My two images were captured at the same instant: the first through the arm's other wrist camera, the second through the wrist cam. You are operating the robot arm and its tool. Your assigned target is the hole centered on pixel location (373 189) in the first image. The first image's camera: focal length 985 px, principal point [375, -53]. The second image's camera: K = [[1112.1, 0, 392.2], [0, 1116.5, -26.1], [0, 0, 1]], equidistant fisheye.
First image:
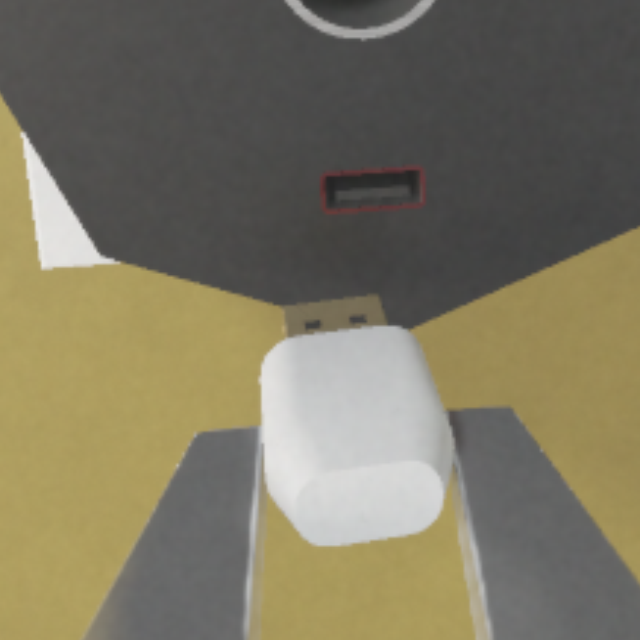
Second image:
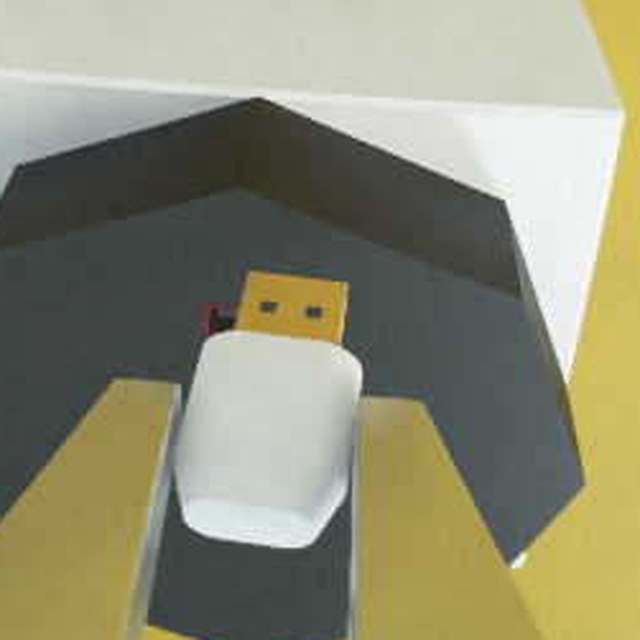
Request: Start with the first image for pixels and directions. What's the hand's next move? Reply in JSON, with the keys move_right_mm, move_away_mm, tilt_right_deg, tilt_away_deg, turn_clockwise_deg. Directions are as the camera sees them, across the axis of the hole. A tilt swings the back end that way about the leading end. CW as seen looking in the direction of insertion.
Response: {"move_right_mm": 6.3, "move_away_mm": -12.6, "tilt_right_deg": -5, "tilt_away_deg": 7, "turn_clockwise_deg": 0}

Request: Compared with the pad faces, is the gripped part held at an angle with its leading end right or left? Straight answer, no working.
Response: left

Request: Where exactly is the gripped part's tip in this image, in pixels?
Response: [331, 316]

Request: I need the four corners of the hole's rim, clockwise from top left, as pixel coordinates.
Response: [324, 176], [420, 169], [421, 203], [326, 210]

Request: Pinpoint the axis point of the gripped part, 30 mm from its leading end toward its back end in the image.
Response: [363, 473]

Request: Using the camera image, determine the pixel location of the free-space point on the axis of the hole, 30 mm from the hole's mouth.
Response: [391, 337]

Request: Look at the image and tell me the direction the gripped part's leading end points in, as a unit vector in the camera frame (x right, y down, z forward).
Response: [-0.14, -0.12, 0.98]

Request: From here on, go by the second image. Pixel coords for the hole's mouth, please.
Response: [252, 323]

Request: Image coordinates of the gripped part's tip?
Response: [297, 288]

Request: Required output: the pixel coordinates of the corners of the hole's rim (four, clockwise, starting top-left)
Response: [206, 306], [298, 313], [297, 340], [207, 333]

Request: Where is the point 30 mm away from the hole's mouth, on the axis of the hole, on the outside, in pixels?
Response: [229, 493]

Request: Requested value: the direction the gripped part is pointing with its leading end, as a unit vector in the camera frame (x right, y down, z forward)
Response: [0.08, -0.48, 0.87]

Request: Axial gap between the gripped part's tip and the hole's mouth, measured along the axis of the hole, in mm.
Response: 7.5 mm

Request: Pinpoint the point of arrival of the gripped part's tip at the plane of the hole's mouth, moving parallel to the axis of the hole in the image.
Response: [301, 251]

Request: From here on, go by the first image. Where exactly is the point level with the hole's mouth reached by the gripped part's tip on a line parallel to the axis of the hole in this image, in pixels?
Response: [330, 281]
